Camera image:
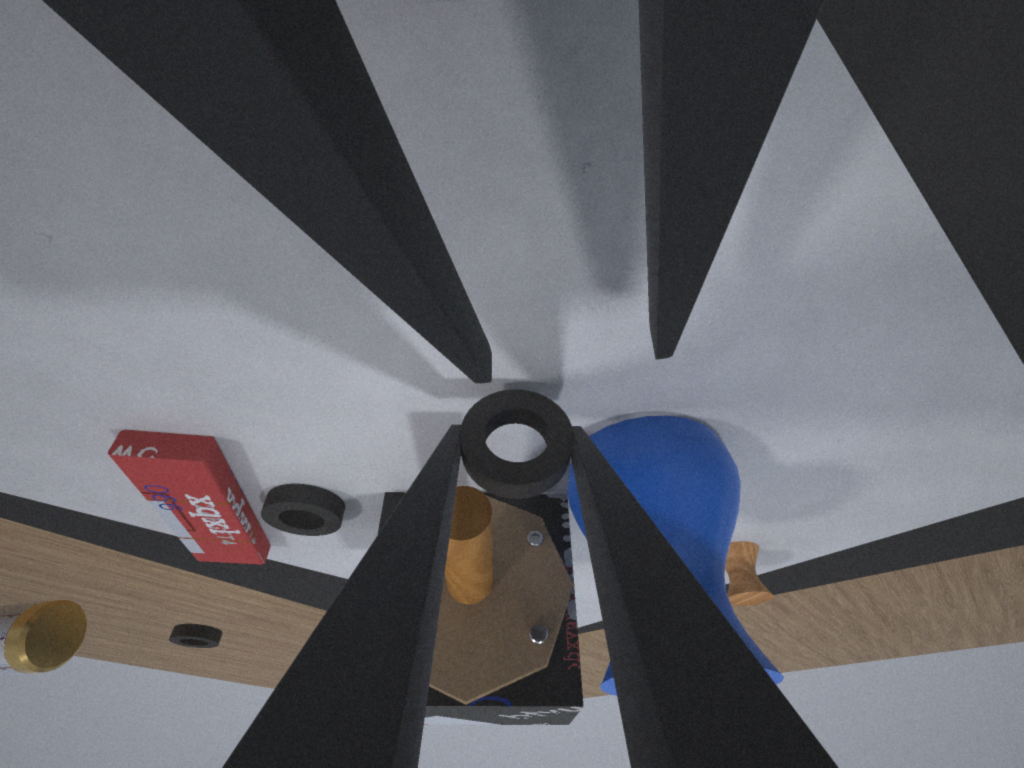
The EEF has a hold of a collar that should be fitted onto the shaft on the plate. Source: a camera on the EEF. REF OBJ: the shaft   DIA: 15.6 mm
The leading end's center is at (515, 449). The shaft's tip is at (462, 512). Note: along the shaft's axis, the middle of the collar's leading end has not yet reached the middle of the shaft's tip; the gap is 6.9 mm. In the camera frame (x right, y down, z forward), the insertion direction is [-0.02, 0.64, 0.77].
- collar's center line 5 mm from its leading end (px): (516, 439)
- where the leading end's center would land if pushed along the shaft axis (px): (515, 462)
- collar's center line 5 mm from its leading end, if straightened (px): (516, 439)
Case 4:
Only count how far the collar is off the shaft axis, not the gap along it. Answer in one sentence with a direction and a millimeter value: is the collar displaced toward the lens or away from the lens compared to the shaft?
It is displaced 14.6 mm away from the lens.
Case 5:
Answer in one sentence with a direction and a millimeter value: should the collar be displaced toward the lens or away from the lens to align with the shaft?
It should be displaced 14.6 mm toward the lens.
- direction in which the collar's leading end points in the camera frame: [-0.03, 0.64, 0.77]
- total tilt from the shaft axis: 0.7°
